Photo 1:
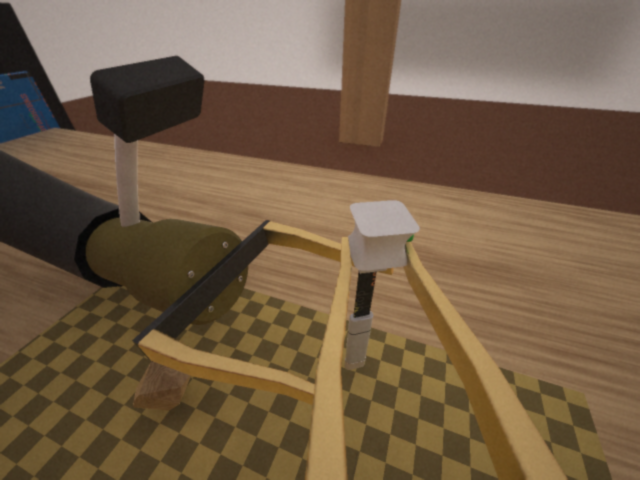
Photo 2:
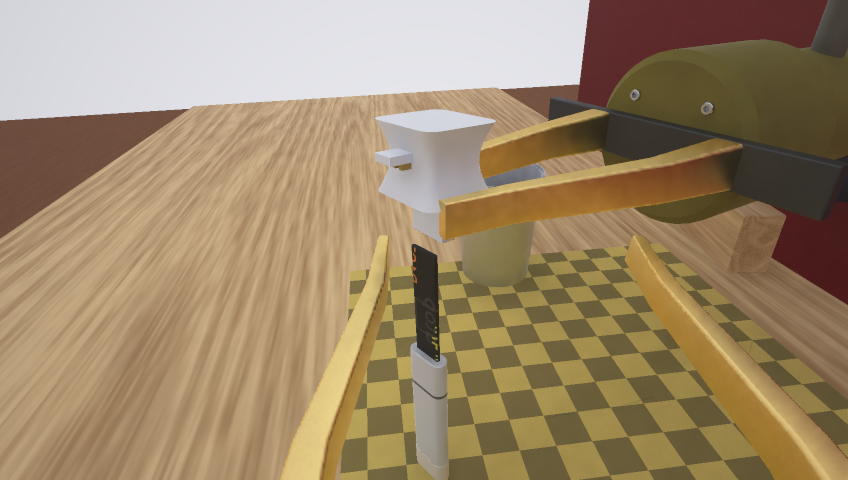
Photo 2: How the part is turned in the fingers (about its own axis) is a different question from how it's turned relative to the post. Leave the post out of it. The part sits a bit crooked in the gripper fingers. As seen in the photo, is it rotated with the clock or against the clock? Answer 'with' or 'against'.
against

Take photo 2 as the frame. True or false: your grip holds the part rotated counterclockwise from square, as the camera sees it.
True

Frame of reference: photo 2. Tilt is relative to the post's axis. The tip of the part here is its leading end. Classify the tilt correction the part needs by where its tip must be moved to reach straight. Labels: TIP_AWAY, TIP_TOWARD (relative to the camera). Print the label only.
TIP_AWAY

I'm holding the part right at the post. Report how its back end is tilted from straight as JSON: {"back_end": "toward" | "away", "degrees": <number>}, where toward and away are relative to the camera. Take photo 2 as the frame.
{"back_end": "away", "degrees": 3.3}

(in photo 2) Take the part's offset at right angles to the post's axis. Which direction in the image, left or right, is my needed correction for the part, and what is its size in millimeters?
Left, 4 mm

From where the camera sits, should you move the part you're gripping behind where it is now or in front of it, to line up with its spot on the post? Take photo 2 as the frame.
In front

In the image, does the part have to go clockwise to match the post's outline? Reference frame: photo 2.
No.

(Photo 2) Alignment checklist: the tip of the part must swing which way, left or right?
right

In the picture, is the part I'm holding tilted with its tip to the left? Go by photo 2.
Yes
